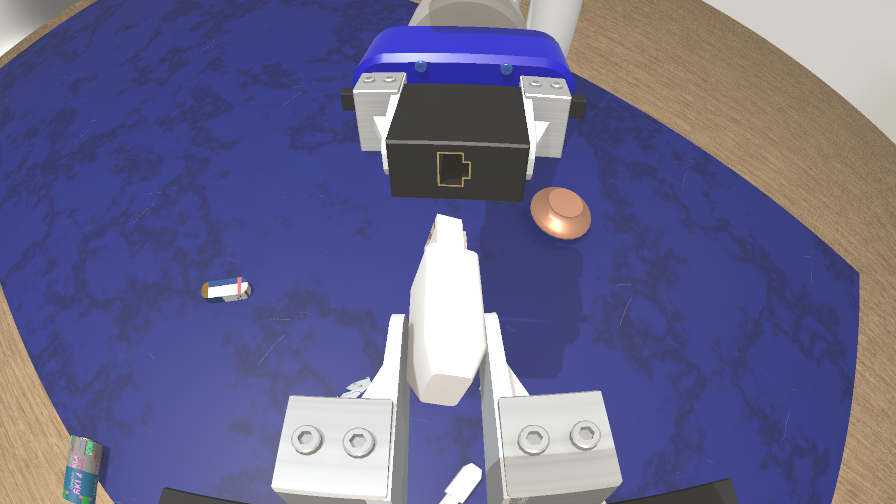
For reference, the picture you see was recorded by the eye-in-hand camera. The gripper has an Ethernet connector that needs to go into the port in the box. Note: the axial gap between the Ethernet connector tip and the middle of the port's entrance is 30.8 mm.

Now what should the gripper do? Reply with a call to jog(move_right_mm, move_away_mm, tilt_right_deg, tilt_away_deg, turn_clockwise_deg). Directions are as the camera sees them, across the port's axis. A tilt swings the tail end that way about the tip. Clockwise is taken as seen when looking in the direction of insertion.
jog(0.4, 2.0, -4, 7, -18)
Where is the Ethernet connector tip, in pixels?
(442, 233)
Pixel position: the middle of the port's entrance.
(450, 169)
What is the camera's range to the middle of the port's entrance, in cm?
13.9 cm
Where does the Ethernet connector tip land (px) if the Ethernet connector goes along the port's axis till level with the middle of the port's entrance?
(450, 164)
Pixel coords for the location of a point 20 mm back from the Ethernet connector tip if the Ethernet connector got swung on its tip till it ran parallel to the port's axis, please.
(436, 294)
